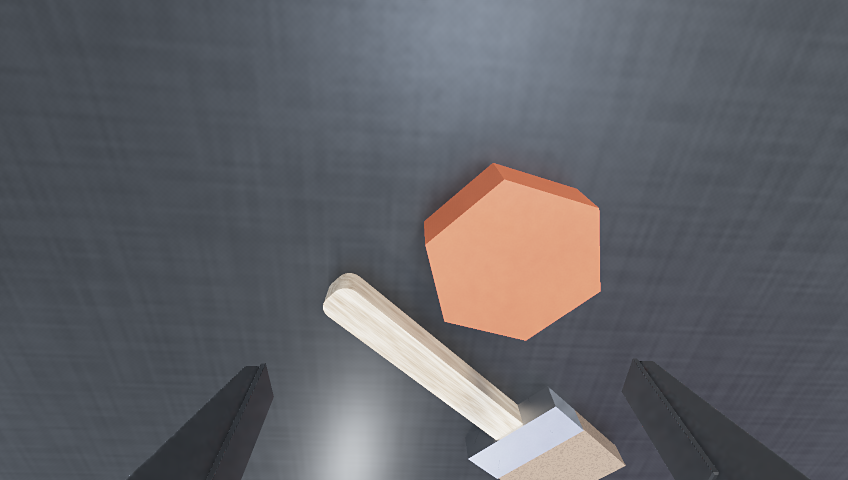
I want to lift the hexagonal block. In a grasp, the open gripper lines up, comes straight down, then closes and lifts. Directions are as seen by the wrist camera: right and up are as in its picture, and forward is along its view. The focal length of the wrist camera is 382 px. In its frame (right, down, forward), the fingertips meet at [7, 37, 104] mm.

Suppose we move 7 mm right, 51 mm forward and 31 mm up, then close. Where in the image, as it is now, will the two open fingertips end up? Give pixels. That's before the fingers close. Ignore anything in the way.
[338, 255] and [576, 253]

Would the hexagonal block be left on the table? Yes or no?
Yes
